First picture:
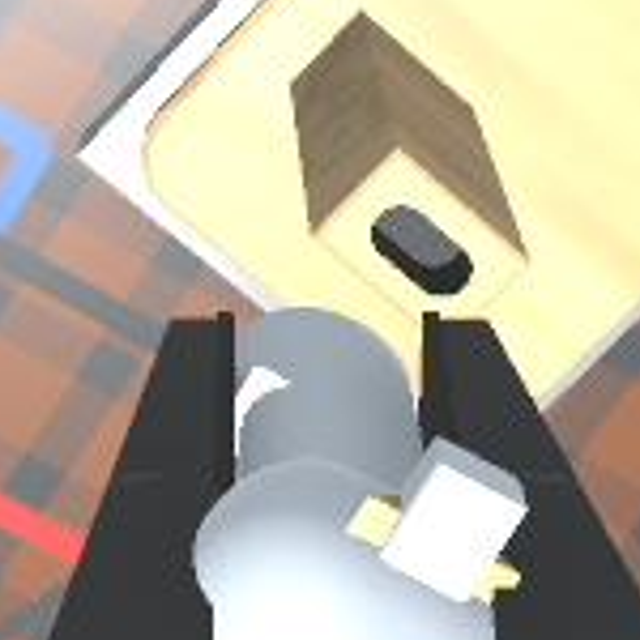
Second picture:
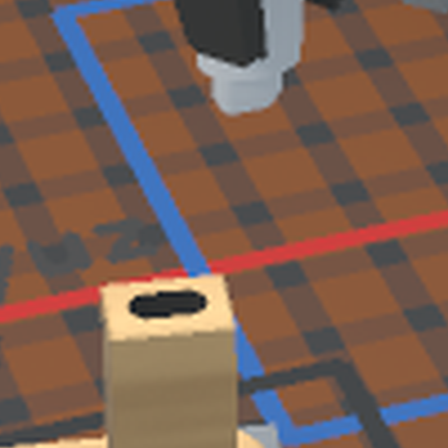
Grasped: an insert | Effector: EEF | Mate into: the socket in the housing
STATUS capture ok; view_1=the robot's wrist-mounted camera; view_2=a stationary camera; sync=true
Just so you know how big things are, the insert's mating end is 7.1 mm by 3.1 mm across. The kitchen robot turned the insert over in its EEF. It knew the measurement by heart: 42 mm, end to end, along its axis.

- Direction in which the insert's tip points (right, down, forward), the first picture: [0.00, -0.28, 0.96]
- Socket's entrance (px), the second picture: [167, 304]
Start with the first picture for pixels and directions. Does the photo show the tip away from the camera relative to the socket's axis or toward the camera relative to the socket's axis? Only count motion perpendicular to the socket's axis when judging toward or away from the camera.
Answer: Toward
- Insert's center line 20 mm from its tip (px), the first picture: [337, 493]
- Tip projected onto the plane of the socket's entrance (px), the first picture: [303, 201]
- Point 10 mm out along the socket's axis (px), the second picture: [165, 225]
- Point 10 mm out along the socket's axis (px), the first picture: [437, 311]
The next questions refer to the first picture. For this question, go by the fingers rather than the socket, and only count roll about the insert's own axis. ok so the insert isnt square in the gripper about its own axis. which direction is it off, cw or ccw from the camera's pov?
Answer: cw
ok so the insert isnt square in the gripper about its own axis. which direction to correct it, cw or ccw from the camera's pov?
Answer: ccw
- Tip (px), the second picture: [246, 104]
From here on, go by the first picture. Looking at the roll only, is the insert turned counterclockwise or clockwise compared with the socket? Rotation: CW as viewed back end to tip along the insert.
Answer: Counterclockwise
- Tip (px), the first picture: [321, 336]
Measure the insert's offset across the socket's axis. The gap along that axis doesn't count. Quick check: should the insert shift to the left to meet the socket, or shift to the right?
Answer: It should shift to the right.
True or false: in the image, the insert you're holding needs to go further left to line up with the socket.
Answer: False
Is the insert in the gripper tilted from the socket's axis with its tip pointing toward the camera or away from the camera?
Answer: Away
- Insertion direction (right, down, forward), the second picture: [0.00, 0.73, 0.69]
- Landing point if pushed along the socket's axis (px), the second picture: [247, 279]
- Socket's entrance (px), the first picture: [421, 251]
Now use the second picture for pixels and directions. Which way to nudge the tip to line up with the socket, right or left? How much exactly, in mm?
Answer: 8.0 mm left
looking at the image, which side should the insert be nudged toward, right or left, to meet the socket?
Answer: left
